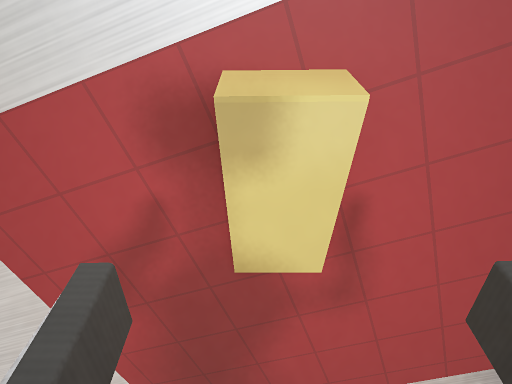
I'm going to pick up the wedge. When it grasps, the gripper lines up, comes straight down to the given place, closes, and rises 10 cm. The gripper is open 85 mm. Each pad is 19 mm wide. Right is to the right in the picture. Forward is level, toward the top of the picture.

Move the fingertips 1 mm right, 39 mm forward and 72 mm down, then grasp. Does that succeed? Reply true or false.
true

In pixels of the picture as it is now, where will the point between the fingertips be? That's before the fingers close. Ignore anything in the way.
[290, 58]

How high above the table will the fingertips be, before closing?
9 mm

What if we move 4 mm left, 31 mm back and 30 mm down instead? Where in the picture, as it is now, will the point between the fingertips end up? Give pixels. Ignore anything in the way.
[274, 283]

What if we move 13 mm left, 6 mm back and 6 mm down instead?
[248, 290]
